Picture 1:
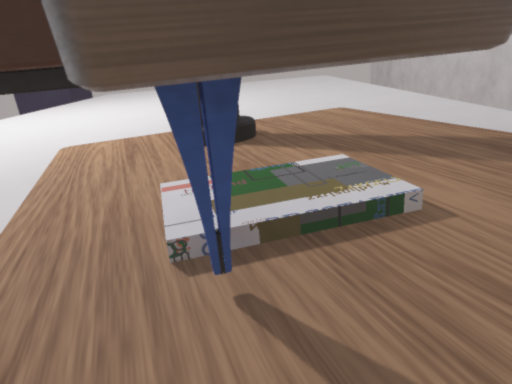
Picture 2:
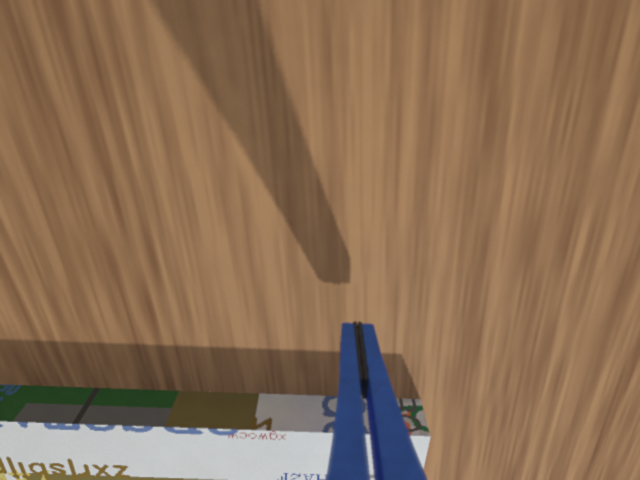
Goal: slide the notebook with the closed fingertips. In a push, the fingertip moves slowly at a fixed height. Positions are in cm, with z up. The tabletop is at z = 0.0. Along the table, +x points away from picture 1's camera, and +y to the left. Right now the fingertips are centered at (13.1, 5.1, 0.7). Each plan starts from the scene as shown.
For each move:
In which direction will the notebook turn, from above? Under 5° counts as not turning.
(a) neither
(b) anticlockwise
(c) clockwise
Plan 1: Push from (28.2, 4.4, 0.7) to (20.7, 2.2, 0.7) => a
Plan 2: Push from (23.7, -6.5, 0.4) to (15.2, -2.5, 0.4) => c
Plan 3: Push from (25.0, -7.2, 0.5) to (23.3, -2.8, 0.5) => a
